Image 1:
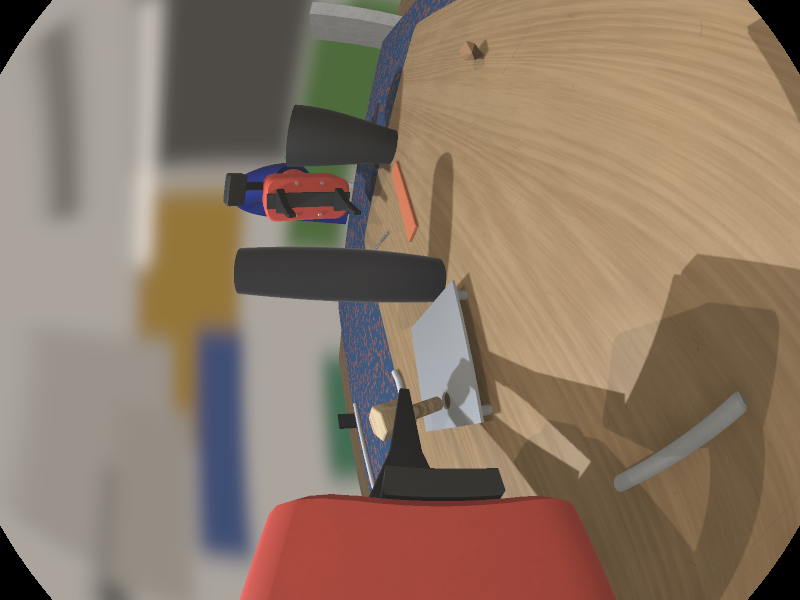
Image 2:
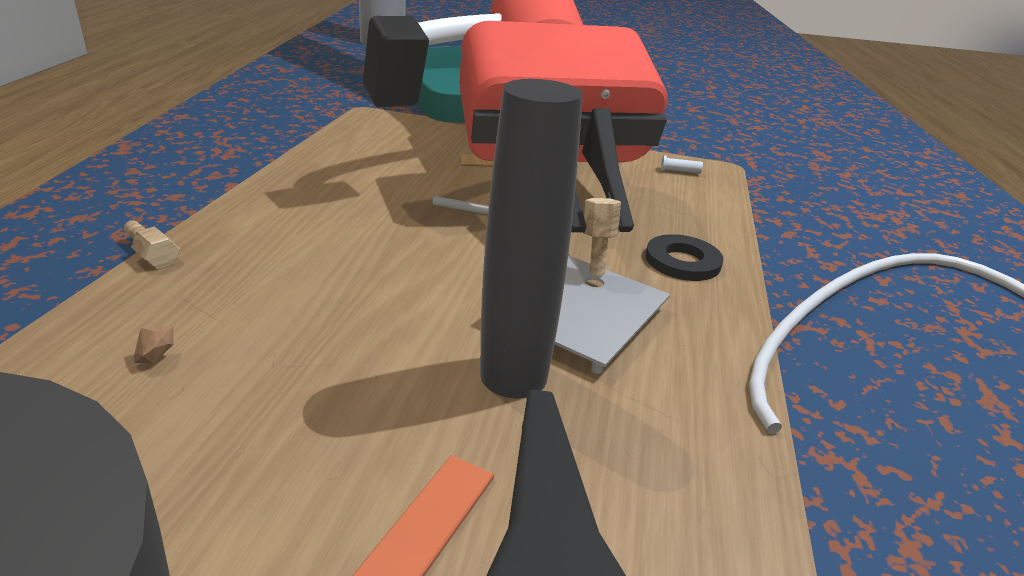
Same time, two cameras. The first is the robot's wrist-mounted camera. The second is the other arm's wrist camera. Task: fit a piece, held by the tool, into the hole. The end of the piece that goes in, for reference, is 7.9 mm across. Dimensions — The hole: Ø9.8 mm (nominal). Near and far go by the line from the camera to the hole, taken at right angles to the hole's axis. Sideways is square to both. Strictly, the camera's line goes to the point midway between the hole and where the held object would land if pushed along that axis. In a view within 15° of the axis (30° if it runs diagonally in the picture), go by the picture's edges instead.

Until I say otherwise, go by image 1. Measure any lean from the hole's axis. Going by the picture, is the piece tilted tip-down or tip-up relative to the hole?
tip-up

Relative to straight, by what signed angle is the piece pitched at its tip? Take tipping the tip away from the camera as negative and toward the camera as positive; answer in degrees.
-12°

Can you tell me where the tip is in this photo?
(438, 403)

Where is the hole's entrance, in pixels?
(446, 400)

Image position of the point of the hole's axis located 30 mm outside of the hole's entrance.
(392, 406)

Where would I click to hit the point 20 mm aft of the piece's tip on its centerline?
(407, 414)

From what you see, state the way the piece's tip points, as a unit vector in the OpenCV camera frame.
[0.83, -0.08, 0.55]

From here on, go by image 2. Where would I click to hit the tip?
(597, 273)

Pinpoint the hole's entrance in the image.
(594, 282)

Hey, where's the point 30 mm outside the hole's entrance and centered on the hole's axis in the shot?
(603, 229)

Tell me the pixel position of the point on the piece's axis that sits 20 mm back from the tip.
(600, 234)

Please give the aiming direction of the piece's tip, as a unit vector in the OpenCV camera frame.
[-0.04, 0.96, 0.28]

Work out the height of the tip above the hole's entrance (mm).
4.8

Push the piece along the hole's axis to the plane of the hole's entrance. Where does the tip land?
(595, 281)

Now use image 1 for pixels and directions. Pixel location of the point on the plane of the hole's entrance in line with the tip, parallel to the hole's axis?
(446, 402)

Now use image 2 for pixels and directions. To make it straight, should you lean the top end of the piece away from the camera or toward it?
toward

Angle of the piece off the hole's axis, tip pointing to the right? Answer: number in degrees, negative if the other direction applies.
5

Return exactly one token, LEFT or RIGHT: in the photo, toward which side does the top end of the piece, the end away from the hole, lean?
LEFT
